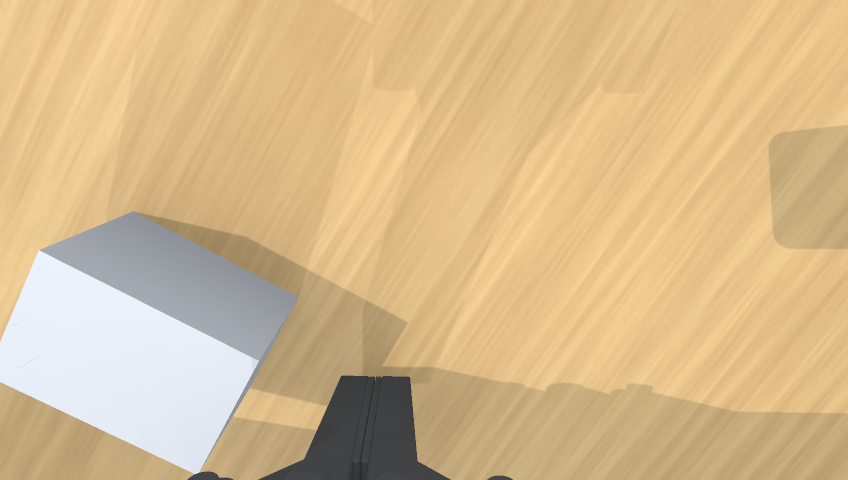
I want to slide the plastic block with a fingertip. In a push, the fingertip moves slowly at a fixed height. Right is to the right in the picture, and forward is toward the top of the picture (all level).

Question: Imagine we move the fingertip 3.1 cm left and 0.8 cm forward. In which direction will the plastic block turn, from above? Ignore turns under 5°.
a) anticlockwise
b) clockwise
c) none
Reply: b

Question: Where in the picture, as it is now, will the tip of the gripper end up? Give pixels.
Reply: (225, 377)

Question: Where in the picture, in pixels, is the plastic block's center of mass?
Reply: (162, 331)

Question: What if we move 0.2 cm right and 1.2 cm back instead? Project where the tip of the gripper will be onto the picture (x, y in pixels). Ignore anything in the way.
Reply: (383, 461)

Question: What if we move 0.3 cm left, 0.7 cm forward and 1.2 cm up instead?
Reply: (351, 414)

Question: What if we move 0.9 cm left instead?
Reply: (332, 412)
